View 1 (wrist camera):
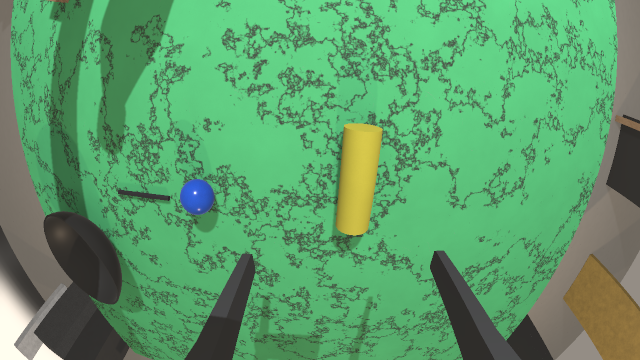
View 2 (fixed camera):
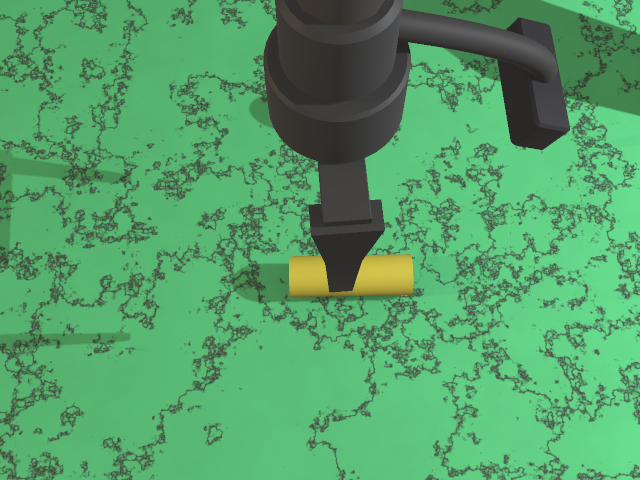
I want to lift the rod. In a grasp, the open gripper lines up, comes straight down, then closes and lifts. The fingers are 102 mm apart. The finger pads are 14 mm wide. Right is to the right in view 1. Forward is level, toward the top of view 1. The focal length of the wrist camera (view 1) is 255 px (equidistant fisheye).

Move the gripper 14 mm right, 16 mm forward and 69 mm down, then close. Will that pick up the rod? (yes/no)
no

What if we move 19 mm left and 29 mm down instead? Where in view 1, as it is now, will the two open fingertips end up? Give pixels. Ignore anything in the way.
(236, 230) and (390, 231)

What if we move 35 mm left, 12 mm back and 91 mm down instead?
(242, 201) and (356, 201)

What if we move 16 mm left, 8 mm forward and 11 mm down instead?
(230, 238) and (403, 238)

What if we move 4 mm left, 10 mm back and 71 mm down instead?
(271, 211) and (395, 210)

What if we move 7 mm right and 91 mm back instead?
(282, 342) and (409, 338)

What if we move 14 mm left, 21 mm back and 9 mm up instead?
(233, 295) and (405, 296)

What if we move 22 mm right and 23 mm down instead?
(296, 239) and (450, 234)
